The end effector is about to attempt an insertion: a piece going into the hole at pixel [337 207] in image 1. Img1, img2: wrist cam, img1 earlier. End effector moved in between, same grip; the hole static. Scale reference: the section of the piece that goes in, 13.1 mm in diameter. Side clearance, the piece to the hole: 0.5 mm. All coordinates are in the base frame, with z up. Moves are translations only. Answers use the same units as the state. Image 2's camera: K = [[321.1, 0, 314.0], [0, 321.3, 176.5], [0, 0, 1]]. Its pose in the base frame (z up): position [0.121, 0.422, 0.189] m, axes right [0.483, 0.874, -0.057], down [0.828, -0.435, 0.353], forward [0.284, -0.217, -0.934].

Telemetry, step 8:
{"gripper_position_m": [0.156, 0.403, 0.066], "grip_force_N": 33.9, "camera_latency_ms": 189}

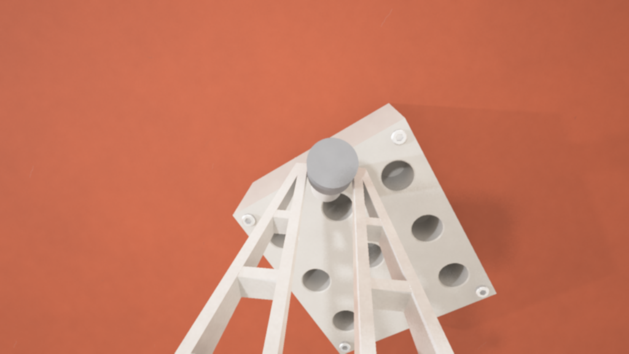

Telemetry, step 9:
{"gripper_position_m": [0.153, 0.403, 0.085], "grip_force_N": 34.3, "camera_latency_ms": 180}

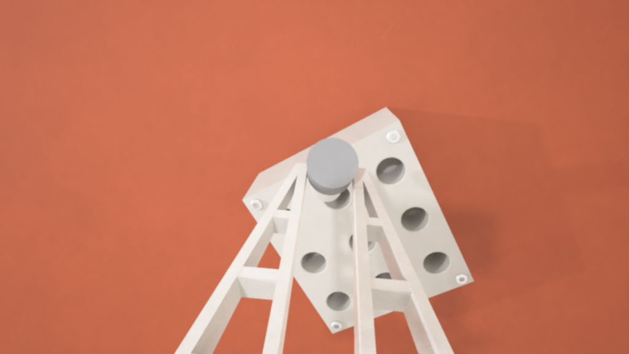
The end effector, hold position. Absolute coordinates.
[0.153, 0.403, 0.085]

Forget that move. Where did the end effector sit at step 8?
[0.156, 0.403, 0.066]

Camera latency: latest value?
180 ms

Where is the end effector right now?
[0.153, 0.403, 0.085]
